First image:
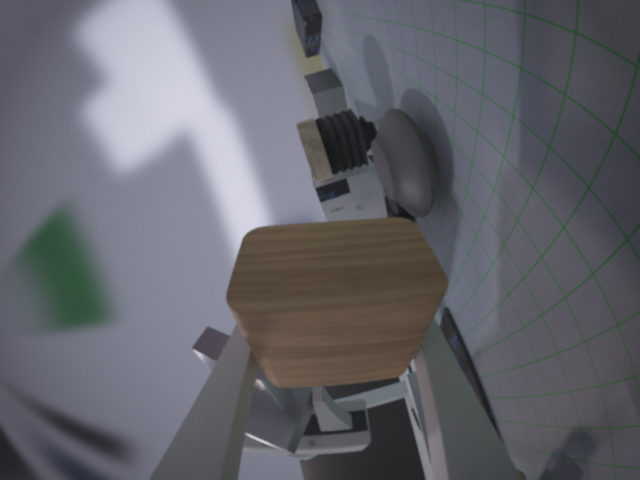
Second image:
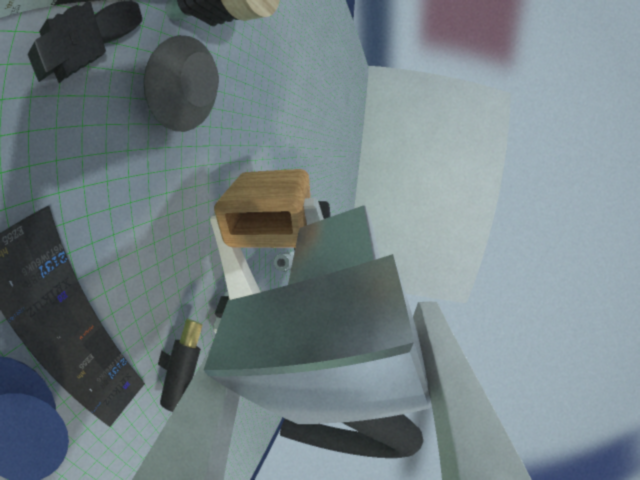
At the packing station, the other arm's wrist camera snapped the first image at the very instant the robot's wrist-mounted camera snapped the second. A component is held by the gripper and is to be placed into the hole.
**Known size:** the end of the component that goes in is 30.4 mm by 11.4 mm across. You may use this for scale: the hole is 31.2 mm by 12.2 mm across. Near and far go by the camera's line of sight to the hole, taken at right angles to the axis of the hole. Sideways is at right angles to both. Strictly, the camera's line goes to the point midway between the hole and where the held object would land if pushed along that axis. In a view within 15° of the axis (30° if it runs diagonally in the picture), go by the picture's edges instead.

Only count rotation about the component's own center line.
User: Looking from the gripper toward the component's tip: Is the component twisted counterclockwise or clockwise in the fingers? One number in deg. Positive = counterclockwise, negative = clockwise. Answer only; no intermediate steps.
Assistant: 22
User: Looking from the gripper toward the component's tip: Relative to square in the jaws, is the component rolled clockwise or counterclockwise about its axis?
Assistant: counterclockwise
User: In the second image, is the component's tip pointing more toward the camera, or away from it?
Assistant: away
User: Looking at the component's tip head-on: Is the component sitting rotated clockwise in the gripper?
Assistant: yes
